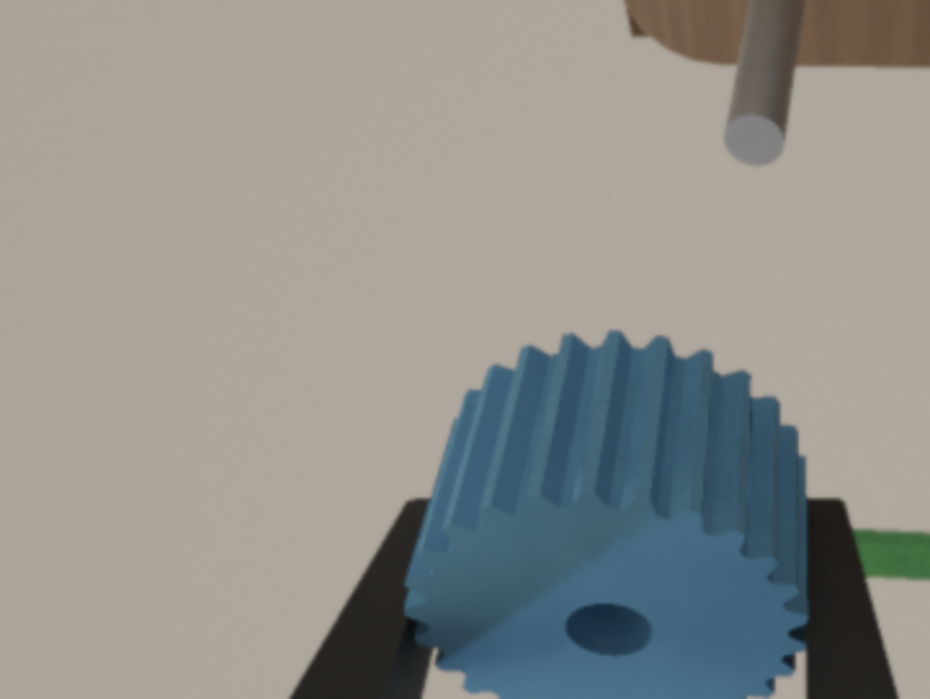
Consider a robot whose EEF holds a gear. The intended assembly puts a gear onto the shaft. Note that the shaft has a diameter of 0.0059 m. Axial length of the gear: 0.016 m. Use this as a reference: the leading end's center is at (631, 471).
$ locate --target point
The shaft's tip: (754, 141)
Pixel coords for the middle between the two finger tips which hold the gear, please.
(629, 512)
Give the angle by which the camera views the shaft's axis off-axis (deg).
39.0
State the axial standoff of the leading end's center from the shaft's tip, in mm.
38.8
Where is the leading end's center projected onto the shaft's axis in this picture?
(700, 464)
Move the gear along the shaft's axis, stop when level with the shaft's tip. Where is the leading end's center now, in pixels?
(697, 151)
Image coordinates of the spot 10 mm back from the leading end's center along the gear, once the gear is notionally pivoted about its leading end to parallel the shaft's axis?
(608, 578)
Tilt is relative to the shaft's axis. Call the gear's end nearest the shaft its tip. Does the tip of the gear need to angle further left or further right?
Further right
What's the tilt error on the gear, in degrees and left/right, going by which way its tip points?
3.1° left
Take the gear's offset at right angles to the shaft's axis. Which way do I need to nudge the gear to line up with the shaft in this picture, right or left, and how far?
Right, 5.3 mm
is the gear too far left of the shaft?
yes
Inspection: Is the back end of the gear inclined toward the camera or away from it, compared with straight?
The back end is inclined 10.4° toward the camera.
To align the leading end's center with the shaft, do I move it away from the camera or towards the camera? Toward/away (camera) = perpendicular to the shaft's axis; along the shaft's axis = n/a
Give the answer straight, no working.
towards
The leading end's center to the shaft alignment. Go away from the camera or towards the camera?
towards
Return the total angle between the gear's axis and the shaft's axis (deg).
10.8
